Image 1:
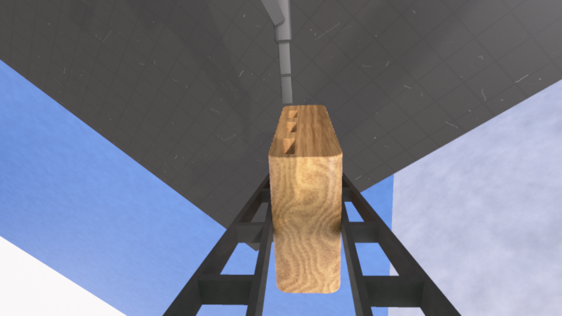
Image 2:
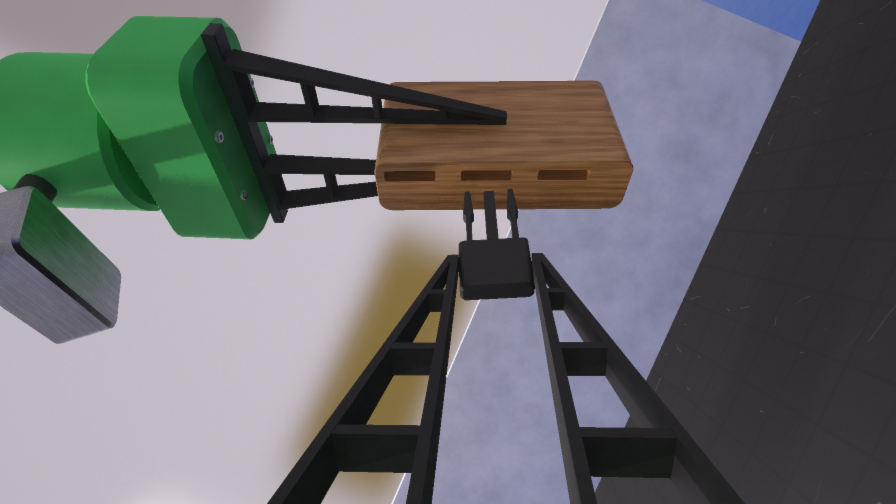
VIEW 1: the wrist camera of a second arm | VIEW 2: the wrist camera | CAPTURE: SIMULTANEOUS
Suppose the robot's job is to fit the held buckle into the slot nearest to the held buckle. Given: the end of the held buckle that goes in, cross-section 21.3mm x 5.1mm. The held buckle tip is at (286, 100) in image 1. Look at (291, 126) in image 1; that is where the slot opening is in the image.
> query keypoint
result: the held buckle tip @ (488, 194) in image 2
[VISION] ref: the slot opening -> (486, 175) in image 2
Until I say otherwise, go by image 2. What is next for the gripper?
Roll the held buckle 4 degrees clockwise, as seen from its rear end. Move the held buckle 1.7 mm away from the viewer. Then slide it straight in.
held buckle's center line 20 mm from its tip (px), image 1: (284, 58)
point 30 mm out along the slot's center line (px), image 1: (289, 65)
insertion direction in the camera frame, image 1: [0.04, 0.95, 0.31]
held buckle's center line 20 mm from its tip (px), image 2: (491, 230)
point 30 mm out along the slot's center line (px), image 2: (491, 227)
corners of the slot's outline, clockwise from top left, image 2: (461, 170), (513, 170), (511, 180), (460, 180)
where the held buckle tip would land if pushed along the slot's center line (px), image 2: (486, 172)
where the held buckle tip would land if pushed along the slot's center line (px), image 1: (287, 126)
